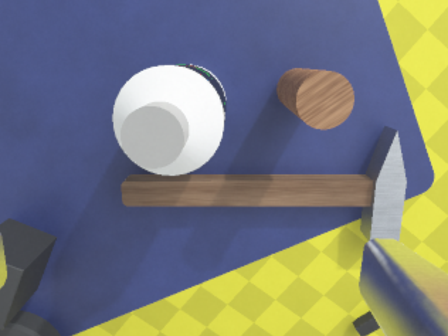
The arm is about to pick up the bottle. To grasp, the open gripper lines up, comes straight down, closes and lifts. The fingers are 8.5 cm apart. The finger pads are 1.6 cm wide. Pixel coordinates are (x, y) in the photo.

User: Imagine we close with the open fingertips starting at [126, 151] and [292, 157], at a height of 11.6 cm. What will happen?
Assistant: It slips out of the fingers as they lift.
